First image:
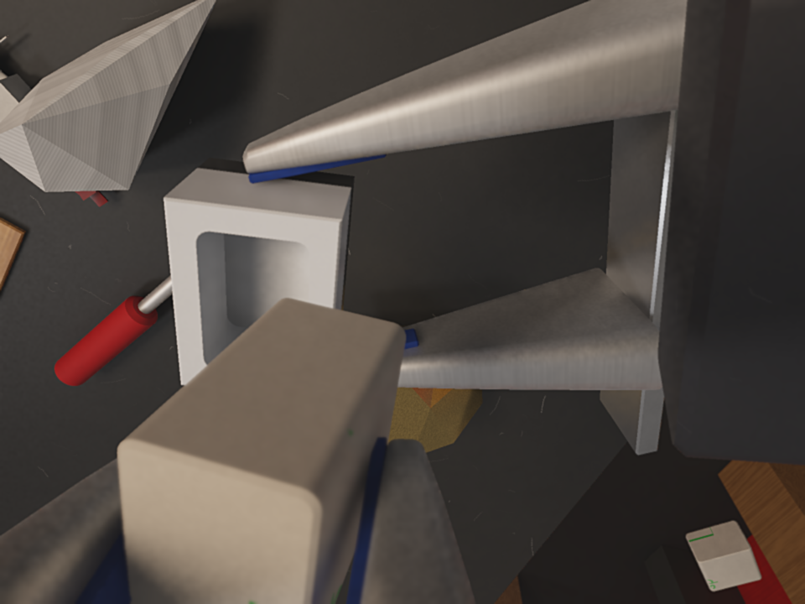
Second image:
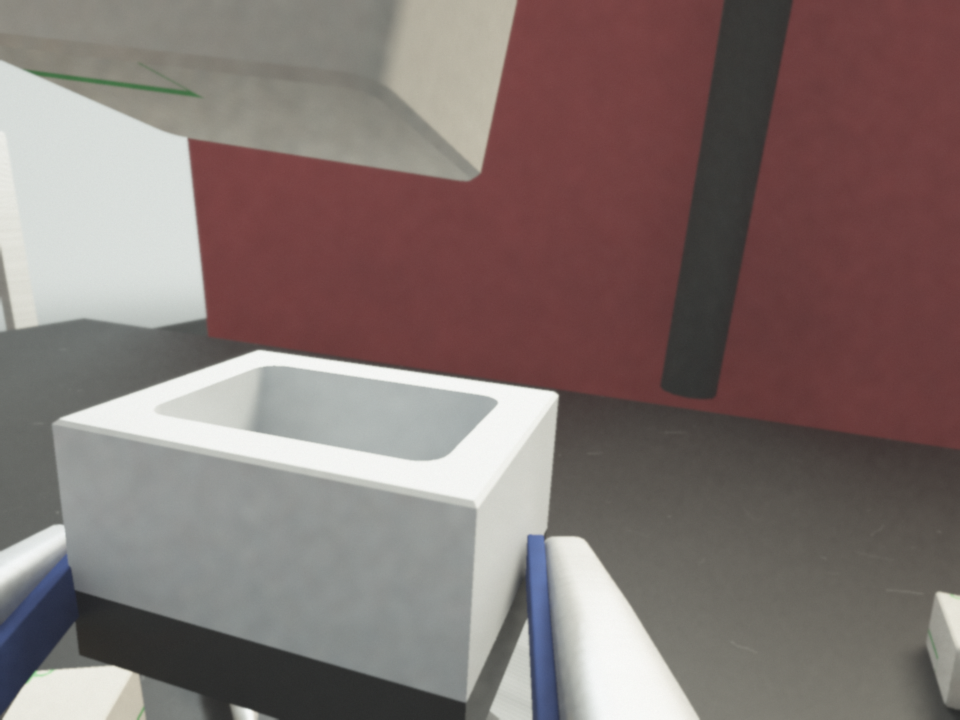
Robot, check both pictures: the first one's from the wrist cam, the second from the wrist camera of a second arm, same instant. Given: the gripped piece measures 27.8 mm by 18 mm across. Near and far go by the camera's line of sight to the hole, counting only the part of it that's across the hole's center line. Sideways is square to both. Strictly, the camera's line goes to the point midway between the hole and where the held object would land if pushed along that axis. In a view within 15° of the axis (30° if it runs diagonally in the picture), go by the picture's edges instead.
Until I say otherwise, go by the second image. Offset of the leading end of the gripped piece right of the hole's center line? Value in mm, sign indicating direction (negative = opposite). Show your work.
Leading end at (242, 119), hole at (335, 404)
Gap along the axis ≈ 24.8 mm
Pushed straight in, it lands at (255, 476)
Its miss has a component of 80.0 px left
Scale that way ≈ 12.03 px/mm
Offset = 80.0 / 12.03 = 6.7 mm
So: -6.7
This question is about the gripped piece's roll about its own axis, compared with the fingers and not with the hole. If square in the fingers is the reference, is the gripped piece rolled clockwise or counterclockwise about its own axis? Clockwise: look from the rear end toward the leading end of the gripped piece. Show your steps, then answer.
Across its leading end, its midline runs from (82, 96) to (433, 146)
Square in the fingers, that would run from (54, 83) to (443, 157)
So it's rolled about 10° clockwise
So: Clockwise
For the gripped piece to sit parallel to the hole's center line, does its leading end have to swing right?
Yes
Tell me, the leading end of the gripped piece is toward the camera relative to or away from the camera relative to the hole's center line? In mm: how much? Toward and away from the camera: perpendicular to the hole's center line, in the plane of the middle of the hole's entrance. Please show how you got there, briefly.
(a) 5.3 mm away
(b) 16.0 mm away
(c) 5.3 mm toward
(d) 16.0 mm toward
The second image: leading end at (242, 119), hole at (335, 404)
The first image: leading end at (332, 396), hole at (253, 310)
Let g be the gap along the axis, d the offset away from the second image's camera, and s the offset to the right in the second image
s ≈ -6.6 mm
In the second image it looks 18.3 mm out along the axis: 0.95 g + 0.32 d + 0.02 s = 18.3
In the first image it looks 14.8 mm across the axis (right is positive): -0.59 d - 0.81 s = 14.8
Solving: g = 24.8 mm, d = -16.0 mm
So: d
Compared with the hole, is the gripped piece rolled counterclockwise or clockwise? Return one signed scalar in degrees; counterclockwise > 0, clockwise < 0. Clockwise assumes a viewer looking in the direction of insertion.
-1
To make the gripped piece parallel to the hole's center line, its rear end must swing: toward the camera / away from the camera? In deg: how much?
Toward, 8°
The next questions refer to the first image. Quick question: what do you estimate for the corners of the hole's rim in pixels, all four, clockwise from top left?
(194, 229), (311, 243), (304, 379), (204, 369)
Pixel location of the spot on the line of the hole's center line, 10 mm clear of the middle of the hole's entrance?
(239, 341)
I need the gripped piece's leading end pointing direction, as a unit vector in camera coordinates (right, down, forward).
[0.22, -0.38, 0.90]
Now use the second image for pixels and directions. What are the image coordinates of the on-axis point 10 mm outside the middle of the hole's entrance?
(335, 304)
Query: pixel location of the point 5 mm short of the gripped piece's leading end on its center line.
(257, 40)
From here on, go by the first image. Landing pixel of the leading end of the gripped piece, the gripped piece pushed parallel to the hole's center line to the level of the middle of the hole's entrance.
(349, 306)
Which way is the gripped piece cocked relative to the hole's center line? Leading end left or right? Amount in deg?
Right, 14°
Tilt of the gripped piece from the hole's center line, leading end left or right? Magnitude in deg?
Right, 14°
